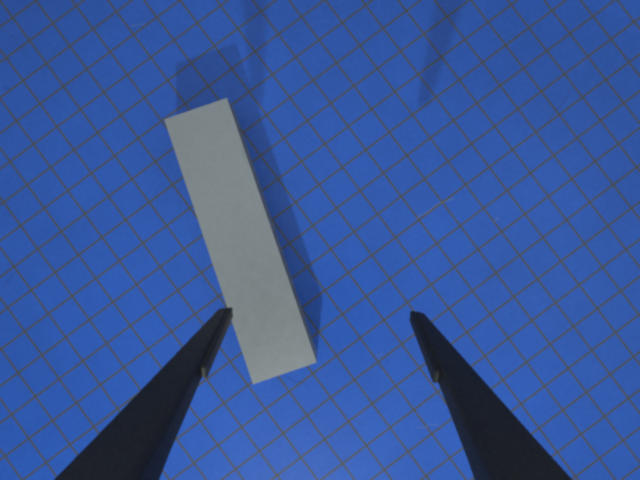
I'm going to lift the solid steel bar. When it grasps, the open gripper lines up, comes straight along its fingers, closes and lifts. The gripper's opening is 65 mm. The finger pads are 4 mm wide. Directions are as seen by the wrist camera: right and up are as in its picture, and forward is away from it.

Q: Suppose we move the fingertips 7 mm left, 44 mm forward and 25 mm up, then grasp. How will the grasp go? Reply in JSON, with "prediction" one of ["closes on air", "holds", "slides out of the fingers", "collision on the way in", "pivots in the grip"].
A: {"prediction": "collision on the way in"}

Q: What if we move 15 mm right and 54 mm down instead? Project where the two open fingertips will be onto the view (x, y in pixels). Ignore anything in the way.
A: (273, 459) and (450, 463)

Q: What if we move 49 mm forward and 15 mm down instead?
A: (253, 324) and (387, 327)
